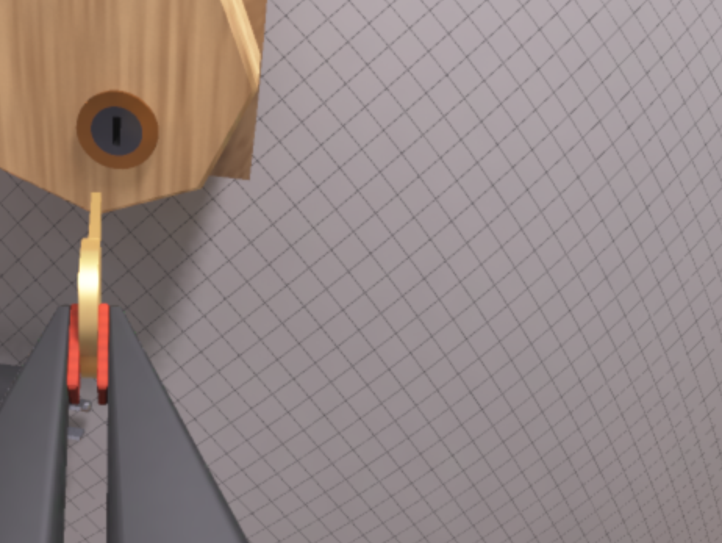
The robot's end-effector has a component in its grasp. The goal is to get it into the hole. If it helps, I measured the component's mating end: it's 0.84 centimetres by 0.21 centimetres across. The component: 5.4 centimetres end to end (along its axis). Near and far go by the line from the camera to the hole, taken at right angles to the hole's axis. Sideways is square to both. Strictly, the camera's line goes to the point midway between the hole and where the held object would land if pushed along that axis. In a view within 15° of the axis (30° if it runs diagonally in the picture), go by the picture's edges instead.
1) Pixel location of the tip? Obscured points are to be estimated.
(96, 202)
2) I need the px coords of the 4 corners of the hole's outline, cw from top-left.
(112, 116), (120, 117), (120, 146), (112, 145)
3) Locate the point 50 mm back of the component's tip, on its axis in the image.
(89, 340)
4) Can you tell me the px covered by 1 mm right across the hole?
3.7
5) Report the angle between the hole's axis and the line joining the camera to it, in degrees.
25.7°
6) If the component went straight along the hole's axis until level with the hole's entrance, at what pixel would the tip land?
(119, 160)
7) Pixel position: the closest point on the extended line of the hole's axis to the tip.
(92, 169)
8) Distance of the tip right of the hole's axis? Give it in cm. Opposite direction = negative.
+0.48
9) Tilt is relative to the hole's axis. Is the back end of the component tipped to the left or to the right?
right
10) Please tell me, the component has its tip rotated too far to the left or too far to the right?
Too far to the left.
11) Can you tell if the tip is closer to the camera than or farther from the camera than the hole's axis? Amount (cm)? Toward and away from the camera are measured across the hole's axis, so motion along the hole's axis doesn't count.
farther, 0.73 cm
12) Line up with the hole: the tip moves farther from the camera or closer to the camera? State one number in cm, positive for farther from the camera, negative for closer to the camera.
-0.73
